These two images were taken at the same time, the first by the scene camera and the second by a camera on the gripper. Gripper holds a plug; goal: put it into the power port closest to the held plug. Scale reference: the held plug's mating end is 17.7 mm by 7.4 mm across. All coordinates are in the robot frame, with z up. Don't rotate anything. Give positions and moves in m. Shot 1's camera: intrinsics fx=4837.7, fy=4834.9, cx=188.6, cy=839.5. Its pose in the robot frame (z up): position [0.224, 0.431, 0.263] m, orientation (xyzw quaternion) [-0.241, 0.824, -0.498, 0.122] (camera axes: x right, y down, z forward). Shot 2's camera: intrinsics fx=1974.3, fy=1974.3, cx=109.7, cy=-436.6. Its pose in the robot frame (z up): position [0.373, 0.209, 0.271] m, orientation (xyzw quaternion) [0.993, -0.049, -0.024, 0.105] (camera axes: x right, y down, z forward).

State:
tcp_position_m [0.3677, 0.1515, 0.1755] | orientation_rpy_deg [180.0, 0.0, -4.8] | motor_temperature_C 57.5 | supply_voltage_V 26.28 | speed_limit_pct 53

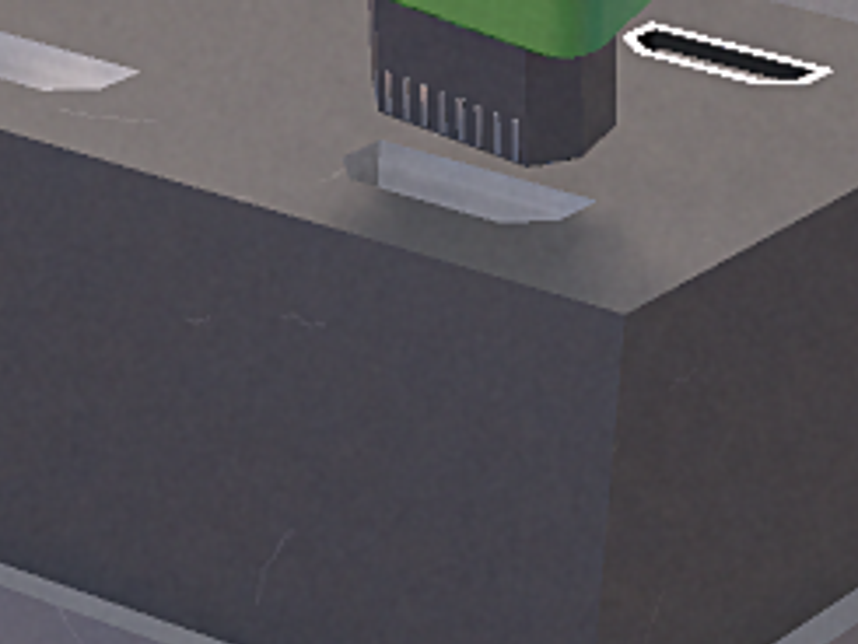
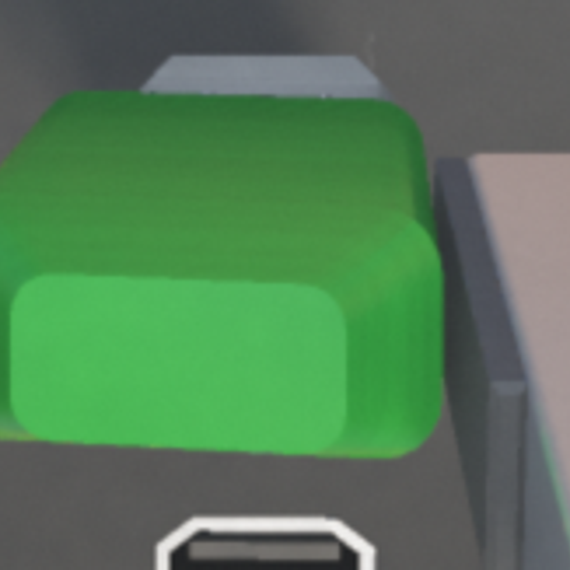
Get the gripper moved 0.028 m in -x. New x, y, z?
[0.3397, 0.1515, 0.1755]
